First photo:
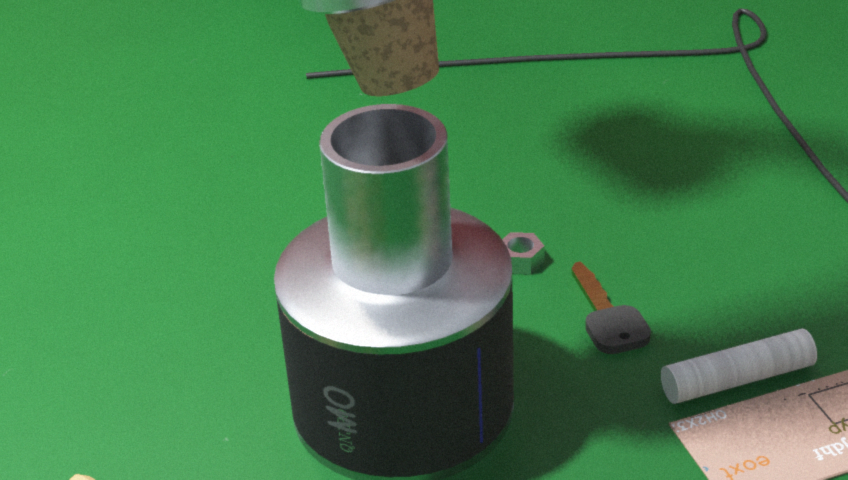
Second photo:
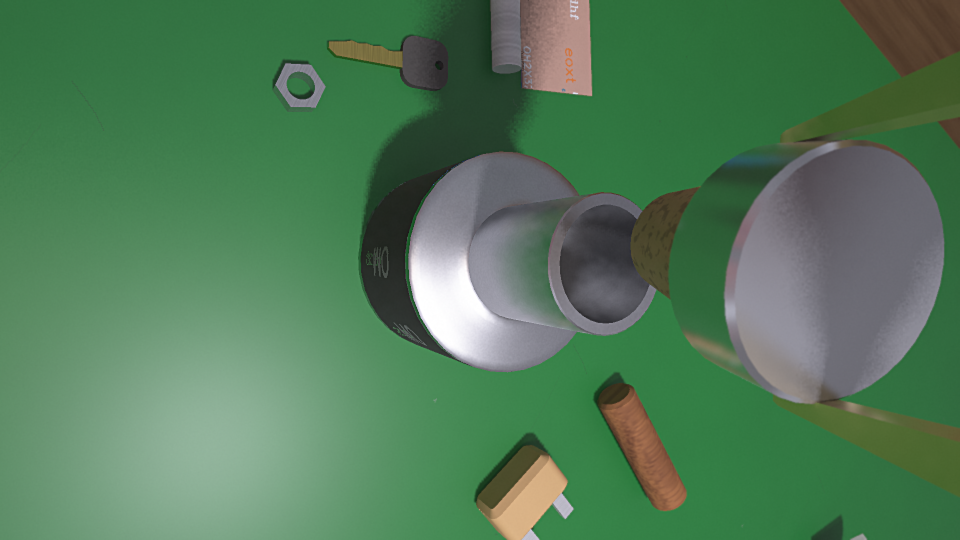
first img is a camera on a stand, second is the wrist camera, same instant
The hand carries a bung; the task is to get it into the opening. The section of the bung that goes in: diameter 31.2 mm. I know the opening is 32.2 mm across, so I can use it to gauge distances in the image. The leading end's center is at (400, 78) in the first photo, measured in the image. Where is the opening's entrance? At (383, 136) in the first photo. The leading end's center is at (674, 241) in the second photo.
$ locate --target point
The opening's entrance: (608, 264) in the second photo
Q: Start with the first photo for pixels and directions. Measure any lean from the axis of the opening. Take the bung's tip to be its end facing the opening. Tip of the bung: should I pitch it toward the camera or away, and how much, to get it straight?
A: Away, 10°
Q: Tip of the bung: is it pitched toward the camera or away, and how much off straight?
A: Toward, 10°
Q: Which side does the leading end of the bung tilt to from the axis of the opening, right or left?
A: Right
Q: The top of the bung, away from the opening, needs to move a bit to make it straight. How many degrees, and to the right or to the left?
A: 12° to the right
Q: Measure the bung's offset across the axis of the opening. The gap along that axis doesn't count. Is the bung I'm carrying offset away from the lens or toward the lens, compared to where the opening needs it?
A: It's offset toward the lens.
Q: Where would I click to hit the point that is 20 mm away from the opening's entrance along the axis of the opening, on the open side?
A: (379, 79)
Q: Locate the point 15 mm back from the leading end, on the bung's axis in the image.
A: (386, 31)
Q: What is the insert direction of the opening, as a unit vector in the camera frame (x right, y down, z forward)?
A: [0.05, 0.80, 0.59]
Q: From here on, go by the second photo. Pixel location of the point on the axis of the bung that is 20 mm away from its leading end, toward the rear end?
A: (732, 253)
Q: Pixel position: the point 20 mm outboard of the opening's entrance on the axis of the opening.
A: (664, 265)
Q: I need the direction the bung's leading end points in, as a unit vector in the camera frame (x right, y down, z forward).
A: [-0.26, -0.18, 0.95]
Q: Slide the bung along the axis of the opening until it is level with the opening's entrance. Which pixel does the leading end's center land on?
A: (616, 243)
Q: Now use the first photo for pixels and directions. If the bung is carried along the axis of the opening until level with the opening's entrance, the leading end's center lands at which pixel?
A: (403, 137)
